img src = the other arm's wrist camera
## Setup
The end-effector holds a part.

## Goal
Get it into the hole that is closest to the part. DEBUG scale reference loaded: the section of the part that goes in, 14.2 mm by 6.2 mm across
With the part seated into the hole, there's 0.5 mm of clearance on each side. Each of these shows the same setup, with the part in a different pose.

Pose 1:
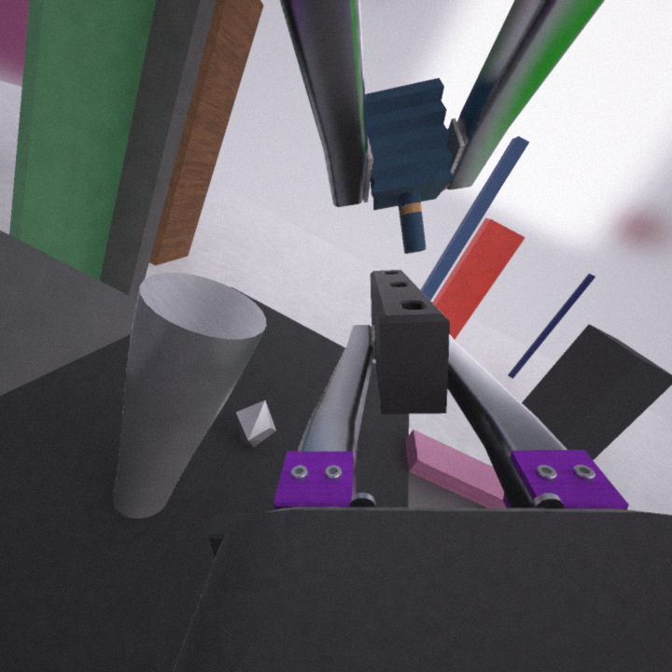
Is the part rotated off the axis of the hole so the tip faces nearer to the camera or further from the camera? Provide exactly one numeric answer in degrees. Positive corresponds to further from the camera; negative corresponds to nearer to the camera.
-6

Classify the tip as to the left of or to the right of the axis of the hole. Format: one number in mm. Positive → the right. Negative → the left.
+0.7

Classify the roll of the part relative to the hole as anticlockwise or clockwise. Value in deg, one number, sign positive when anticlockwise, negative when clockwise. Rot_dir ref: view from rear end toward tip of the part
-1
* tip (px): [414, 251]
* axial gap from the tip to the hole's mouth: 18.6 mm

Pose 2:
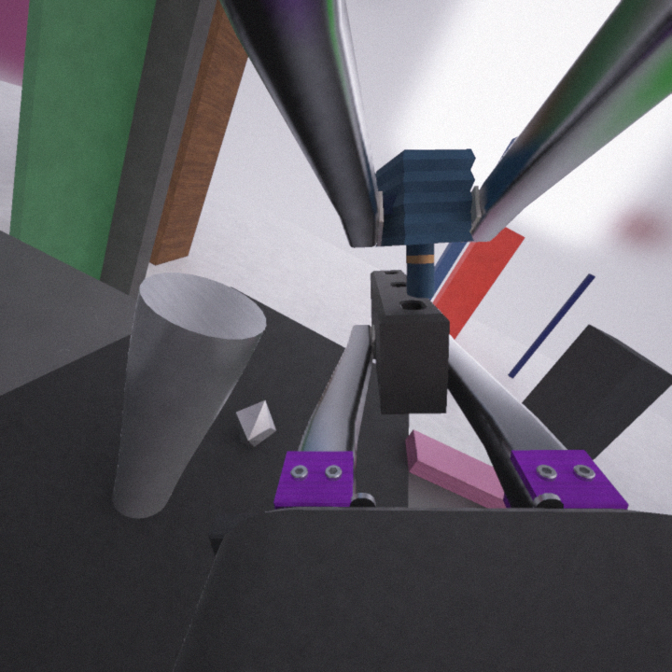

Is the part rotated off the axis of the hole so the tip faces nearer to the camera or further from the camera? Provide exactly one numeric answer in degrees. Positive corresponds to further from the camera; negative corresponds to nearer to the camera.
-3

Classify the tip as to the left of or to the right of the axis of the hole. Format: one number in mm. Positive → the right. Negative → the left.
+2.5

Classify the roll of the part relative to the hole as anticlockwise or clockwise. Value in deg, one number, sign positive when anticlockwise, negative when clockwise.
+14
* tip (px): [420, 295]
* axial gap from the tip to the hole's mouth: 3.2 mm

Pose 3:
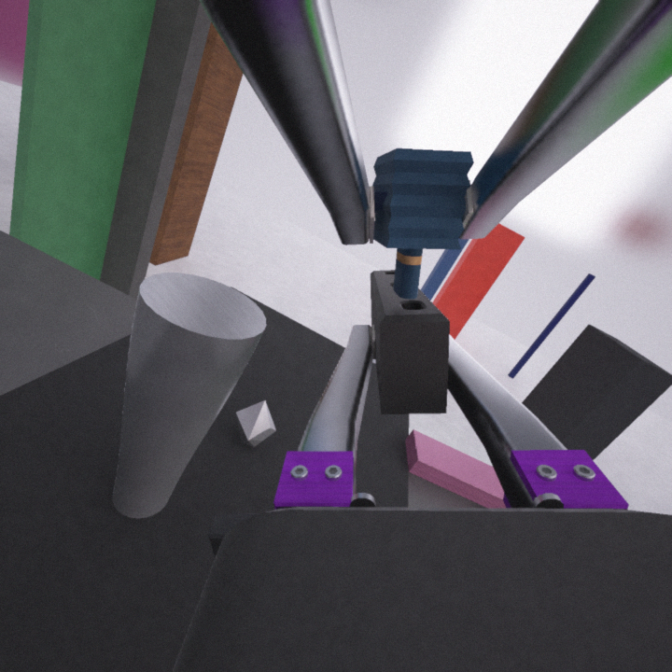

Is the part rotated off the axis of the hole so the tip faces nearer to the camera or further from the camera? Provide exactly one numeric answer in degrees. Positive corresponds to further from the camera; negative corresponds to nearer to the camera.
+4

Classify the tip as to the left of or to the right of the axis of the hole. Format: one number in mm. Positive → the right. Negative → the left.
-2.7

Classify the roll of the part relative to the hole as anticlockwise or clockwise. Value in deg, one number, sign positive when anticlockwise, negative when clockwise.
+9
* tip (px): [404, 293]
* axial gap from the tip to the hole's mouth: 4.2 mm

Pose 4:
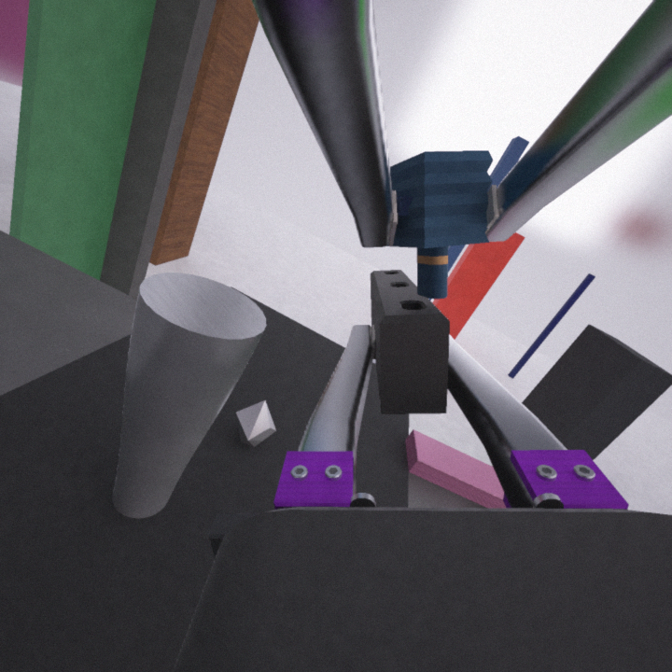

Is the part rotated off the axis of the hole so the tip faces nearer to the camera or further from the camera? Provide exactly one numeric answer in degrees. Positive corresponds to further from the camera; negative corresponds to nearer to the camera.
0

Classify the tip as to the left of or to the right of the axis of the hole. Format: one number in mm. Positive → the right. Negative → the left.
+6.5

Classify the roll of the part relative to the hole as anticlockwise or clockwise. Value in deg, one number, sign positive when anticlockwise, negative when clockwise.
+20
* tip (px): [431, 295]
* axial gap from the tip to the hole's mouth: 2.9 mm

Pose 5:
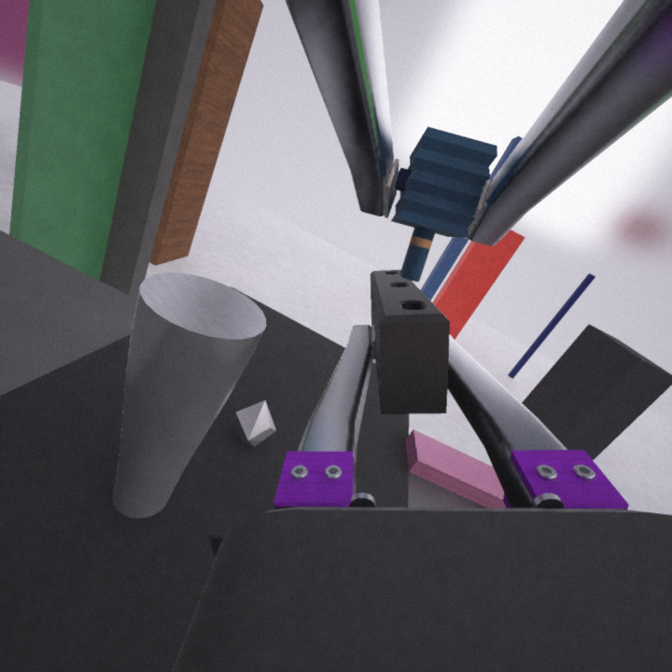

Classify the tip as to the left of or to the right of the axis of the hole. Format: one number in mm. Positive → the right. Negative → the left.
-1.3

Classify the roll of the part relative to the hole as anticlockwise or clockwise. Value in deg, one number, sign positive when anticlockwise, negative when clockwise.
-1
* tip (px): [409, 278]
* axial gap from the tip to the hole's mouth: 9.0 mm

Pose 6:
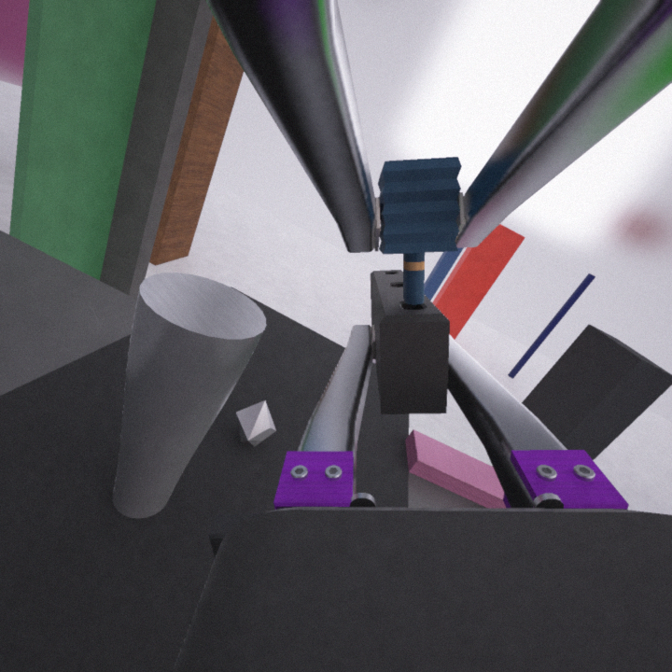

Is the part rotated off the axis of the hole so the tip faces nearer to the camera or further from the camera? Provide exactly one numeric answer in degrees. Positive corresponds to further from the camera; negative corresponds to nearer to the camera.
0

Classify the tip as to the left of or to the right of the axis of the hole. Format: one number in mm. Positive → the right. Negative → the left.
+0.2

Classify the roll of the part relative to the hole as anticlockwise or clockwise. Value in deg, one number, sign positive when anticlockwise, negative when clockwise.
0
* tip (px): [413, 300]
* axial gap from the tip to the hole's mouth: 1.4 mm

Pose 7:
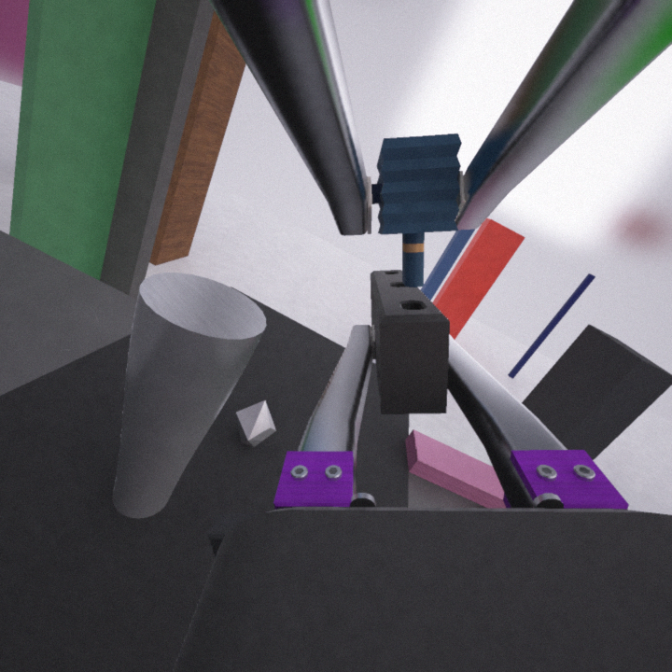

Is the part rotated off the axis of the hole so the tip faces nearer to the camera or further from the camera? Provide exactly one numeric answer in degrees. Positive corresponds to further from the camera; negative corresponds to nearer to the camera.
0

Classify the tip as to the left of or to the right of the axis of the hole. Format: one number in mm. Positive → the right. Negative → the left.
0.0

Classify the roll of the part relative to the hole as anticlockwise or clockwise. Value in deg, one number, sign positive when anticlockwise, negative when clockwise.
0
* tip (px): [412, 284]
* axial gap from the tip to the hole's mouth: 7.3 mm
